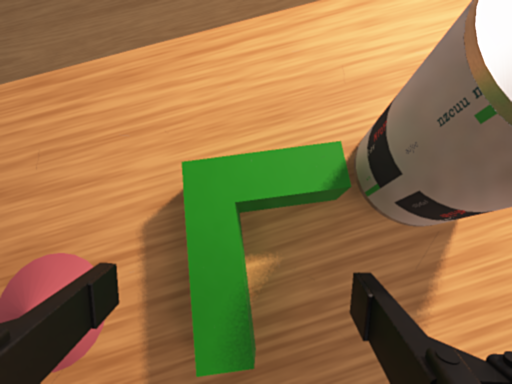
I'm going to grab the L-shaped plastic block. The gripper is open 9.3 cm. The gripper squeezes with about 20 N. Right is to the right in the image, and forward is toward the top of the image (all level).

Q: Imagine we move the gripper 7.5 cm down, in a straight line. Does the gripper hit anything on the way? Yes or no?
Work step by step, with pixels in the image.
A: Path of the gripper's tip: (233, 288) to (244, 278)
Height above the table: 5.8 cm to -1.6 cm
After 5.5 cm, a finger hits the table at (153, 290).
Answer: Yes

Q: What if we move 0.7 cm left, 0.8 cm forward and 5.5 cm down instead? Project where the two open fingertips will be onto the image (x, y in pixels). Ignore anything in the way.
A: (154, 263) and (310, 269)

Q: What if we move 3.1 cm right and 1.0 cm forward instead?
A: (196, 257) and (427, 265)

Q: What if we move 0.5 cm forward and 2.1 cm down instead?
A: (141, 270) and (336, 278)

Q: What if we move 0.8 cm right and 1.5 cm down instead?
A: (153, 282) and (359, 290)

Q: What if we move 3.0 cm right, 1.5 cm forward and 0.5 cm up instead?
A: (190, 244) and (428, 252)

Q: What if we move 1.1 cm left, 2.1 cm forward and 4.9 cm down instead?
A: (145, 241) and (303, 246)
